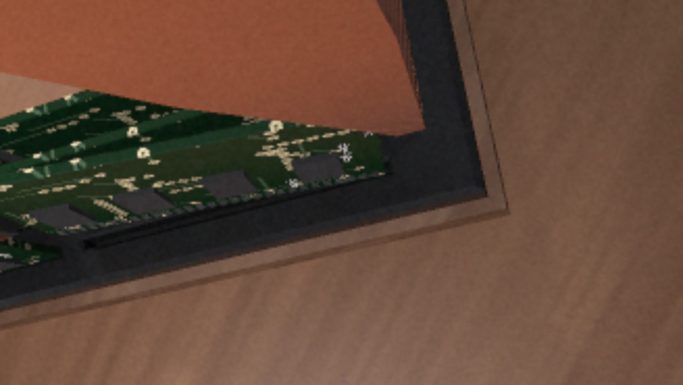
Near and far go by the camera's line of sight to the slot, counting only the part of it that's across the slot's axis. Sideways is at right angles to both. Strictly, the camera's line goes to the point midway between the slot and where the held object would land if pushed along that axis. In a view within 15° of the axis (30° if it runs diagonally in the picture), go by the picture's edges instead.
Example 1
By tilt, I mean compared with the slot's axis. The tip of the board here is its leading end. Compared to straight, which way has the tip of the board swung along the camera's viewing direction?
Away from the camera
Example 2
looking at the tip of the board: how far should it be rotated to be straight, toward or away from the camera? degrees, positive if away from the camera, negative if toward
-7°
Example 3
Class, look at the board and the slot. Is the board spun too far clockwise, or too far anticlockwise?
clockwise
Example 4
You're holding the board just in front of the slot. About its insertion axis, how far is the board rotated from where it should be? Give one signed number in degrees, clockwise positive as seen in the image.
+2°
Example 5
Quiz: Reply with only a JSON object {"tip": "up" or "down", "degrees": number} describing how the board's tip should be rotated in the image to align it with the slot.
{"tip": "up", "degrees": 5}
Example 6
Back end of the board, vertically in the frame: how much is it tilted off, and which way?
5°, up
